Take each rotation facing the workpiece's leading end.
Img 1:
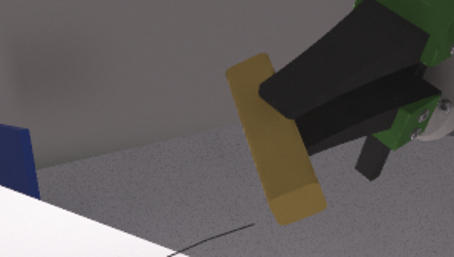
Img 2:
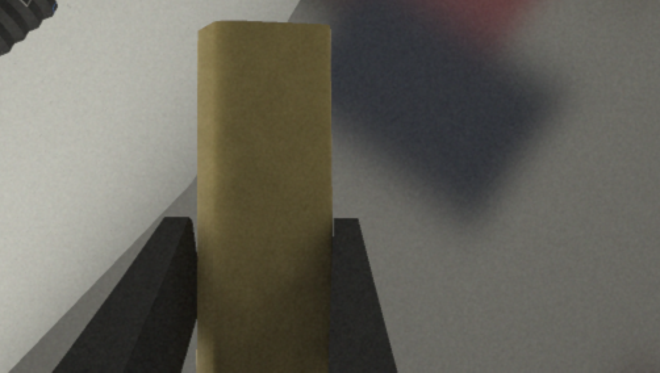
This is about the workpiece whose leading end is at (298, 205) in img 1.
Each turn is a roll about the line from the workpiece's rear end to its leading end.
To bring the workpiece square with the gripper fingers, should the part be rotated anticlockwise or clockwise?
Clockwise
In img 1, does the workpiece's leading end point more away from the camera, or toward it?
Toward
